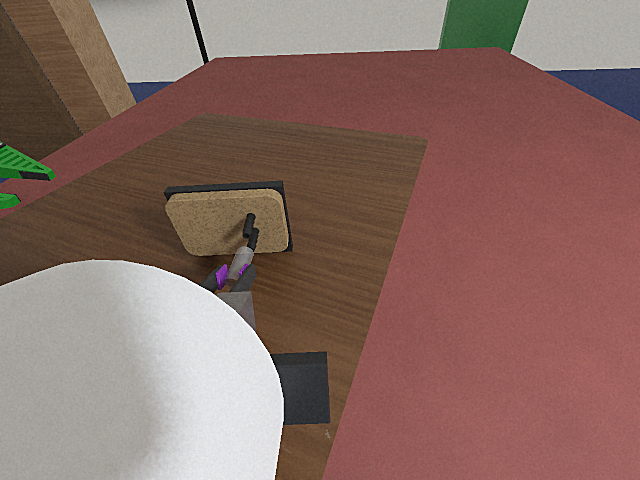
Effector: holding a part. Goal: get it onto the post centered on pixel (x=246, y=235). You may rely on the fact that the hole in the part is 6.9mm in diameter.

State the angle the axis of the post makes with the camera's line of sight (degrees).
44°
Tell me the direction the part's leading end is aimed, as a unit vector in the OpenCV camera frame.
[0.10, -0.68, 0.73]
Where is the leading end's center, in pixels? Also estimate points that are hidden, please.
(245,251)
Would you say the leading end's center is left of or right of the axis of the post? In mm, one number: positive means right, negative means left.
+2.2
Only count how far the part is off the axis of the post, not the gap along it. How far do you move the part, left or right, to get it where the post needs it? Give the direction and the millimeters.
2.2 mm left
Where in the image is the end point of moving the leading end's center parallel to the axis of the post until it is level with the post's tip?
(247,244)
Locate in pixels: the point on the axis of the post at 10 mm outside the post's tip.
(243,246)
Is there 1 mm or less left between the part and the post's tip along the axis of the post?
no
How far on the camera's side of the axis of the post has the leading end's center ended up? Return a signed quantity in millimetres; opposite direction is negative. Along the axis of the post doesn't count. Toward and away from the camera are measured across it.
-7.7
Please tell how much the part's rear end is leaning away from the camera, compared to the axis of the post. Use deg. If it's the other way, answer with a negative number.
+2
